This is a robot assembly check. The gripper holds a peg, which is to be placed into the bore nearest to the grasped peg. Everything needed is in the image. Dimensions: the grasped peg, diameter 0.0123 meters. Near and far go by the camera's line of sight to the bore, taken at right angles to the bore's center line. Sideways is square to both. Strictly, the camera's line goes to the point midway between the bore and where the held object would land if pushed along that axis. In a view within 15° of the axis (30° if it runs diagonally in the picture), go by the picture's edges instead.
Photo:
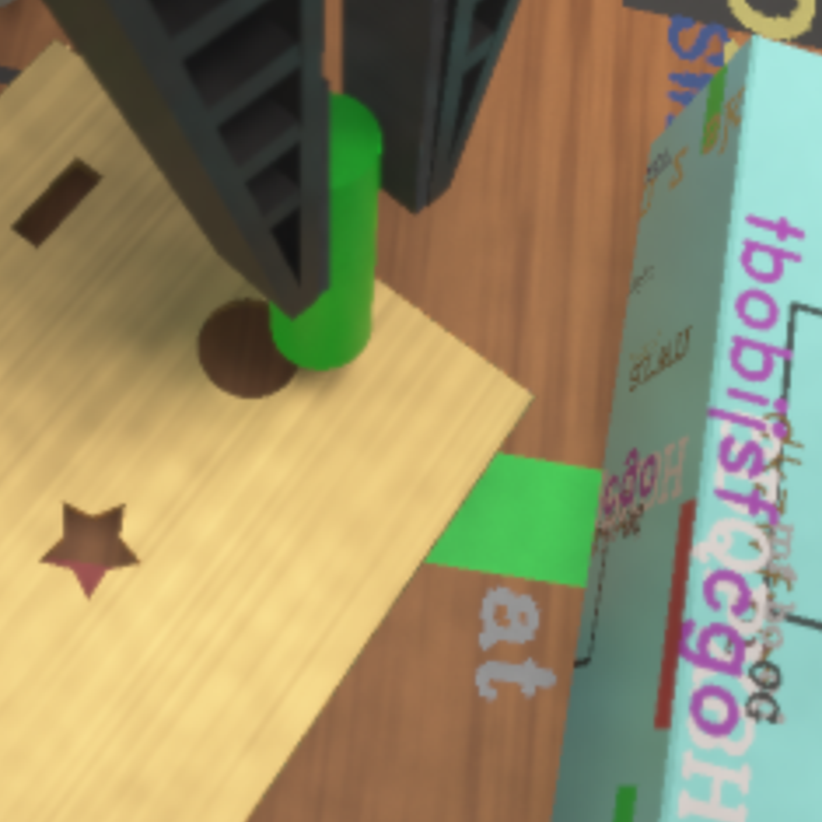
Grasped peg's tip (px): x=321, y=325
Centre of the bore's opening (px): x=250, y=347
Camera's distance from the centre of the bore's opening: 16.9 cm
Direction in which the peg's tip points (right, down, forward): [0.00, 0.53, 0.85]
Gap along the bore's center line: 7 mm
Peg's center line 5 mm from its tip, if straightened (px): x=329, y=312
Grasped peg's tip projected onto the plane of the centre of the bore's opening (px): x=313, y=341
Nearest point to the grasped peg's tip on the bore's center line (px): x=256, y=332

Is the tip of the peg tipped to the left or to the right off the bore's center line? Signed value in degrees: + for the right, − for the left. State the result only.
14

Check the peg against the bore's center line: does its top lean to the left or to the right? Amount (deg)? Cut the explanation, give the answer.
14° left

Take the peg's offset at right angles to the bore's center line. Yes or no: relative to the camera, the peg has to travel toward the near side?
Yes

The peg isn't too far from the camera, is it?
Yes, it is.

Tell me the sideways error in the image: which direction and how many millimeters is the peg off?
Right, 7 mm

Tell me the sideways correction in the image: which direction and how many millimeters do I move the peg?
Left, 7 mm
